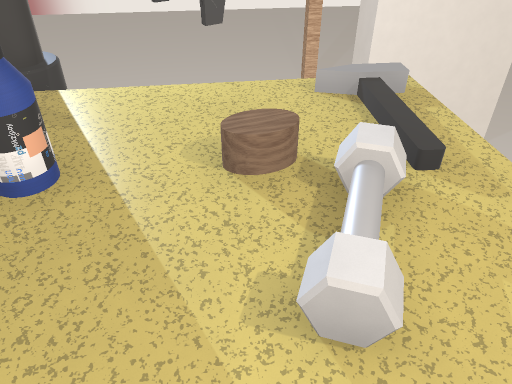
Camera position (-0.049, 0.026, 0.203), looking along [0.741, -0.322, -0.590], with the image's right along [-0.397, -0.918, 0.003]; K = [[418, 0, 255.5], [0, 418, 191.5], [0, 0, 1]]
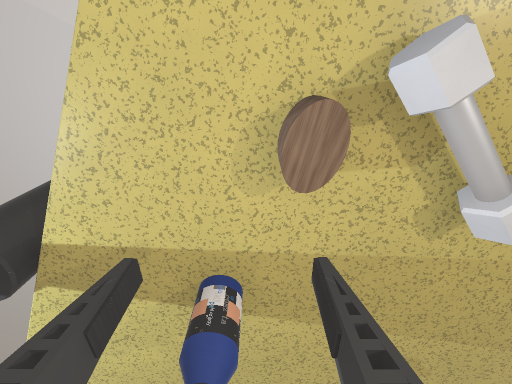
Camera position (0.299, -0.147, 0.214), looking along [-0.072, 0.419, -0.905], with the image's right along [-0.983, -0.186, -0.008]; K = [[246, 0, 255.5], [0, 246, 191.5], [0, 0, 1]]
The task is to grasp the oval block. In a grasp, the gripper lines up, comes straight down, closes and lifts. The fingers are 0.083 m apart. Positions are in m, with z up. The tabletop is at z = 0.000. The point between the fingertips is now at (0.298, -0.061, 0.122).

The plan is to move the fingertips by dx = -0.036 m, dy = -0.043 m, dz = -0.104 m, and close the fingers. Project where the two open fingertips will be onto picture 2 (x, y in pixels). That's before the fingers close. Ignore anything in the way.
(241, 143) and (344, 142)

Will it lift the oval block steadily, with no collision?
Yes
